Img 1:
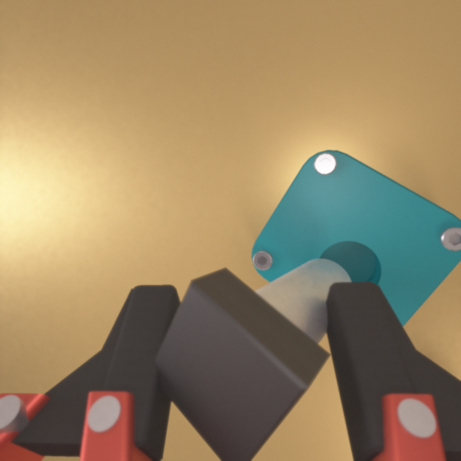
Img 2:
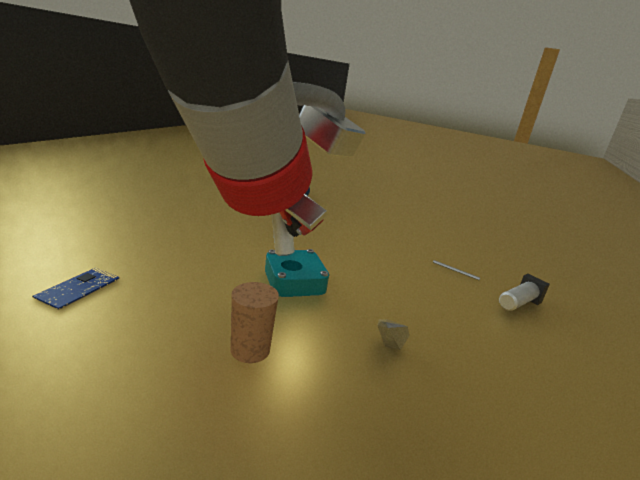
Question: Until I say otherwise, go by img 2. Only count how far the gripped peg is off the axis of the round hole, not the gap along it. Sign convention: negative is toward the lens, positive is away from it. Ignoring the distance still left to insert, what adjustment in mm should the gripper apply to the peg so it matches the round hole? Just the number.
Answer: -2.6
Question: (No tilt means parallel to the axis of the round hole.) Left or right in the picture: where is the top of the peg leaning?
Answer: Left
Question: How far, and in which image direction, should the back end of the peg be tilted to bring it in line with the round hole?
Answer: 11.8° to the right
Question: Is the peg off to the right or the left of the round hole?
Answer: It's off to the left.
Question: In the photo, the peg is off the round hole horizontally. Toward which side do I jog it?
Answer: The right side
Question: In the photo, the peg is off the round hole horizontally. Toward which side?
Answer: The left side
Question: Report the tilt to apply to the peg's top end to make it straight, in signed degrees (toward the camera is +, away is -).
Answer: +11.9°
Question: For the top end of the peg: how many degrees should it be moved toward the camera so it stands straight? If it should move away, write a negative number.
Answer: +11.9°
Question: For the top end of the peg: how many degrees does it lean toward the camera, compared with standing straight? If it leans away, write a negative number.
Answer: -11.9°
